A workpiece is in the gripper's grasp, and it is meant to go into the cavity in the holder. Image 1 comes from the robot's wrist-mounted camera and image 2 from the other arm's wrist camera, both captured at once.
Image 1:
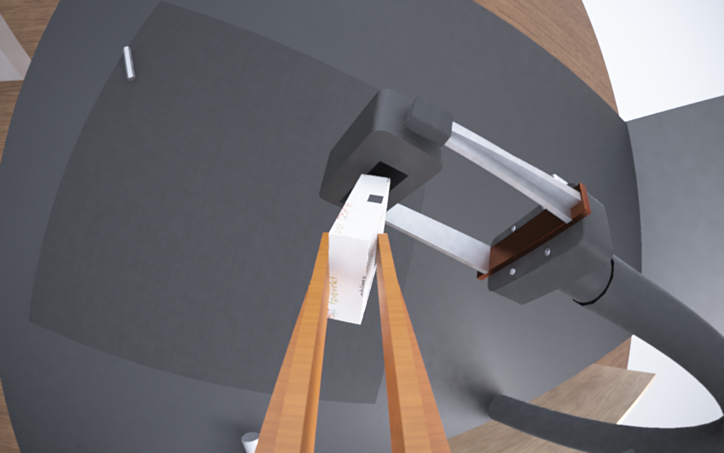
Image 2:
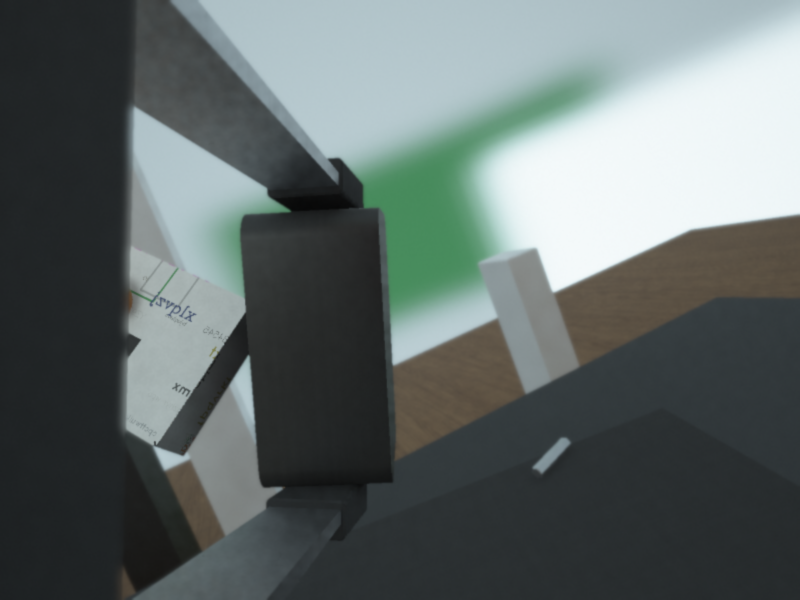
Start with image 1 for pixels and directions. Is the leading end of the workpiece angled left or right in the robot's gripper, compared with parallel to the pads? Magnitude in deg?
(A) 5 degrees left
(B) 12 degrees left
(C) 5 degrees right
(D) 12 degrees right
D
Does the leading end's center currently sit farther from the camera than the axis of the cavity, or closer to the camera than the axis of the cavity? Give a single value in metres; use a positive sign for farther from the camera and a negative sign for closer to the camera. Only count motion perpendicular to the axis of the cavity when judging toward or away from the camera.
0.0028
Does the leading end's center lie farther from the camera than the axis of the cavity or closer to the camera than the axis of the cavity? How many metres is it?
0.0028 m farther
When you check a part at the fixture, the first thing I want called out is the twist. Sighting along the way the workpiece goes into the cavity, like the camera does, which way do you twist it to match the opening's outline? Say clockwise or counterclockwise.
clockwise
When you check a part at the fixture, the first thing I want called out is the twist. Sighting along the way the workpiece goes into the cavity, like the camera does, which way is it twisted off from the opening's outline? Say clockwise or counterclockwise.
counterclockwise
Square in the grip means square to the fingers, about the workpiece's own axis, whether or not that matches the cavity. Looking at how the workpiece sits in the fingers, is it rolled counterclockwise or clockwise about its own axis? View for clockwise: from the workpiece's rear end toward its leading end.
Clockwise
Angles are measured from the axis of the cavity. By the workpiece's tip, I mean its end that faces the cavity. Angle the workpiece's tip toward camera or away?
toward
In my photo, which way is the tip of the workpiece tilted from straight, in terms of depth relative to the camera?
Away from the camera
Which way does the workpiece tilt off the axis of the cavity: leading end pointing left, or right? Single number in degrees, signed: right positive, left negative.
6
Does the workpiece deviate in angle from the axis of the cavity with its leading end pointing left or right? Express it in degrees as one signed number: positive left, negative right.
-6
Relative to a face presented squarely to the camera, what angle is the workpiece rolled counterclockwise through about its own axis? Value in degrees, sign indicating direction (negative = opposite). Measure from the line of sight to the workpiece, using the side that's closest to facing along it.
12
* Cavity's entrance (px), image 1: (371, 189)
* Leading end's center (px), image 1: (371, 213)
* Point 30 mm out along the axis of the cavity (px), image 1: (364, 234)
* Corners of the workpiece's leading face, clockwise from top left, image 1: (361, 174), (390, 178), (380, 248), (355, 244)
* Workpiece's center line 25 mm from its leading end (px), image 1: (363, 236)
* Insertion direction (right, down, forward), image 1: [0.14, -0.85, 0.50]
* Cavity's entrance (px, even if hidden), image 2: (271, 369)
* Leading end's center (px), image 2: (218, 378)
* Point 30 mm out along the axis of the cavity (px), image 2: (169, 373)
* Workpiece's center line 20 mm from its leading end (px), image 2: (164, 350)
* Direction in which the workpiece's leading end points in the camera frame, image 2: [0.88, 0.37, -0.29]
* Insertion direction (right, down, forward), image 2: [1.00, -0.05, -0.02]
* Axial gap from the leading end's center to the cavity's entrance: 0.0145 m
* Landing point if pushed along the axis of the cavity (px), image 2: (268, 376)
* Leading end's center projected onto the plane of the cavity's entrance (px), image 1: (374, 192)
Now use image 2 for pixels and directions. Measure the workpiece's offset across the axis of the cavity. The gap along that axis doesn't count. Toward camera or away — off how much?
3.0 mm toward the camera.
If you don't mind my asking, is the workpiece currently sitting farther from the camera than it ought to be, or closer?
closer
